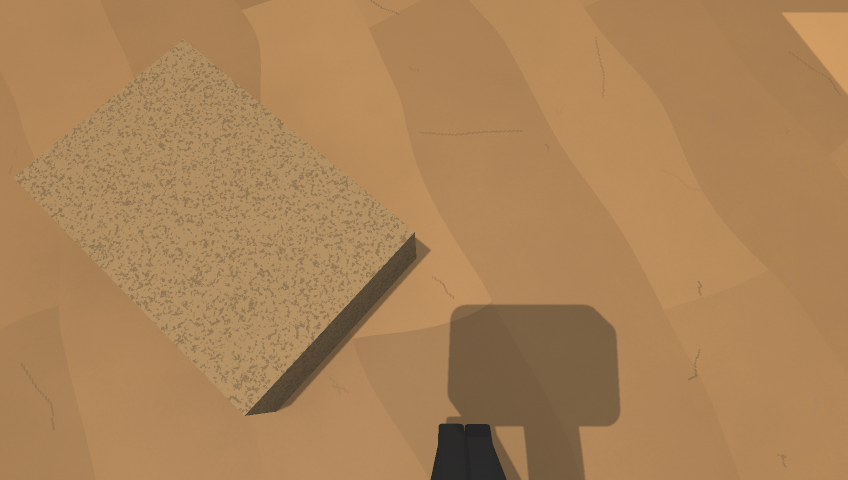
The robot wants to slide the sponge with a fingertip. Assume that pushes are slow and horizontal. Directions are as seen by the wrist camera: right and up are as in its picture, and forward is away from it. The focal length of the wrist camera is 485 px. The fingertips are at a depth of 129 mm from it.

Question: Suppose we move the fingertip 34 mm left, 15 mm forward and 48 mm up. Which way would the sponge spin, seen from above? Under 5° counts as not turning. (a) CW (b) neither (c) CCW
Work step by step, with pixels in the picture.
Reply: The push goes from (463, 434) to (343, 251).
In the picture, it goes mostly up.
The center of mass is at (228, 220).
The push's line passes right of the center of mass.
Pushing up, right of the center of mass, turns it counterclockwise.
Answer: c
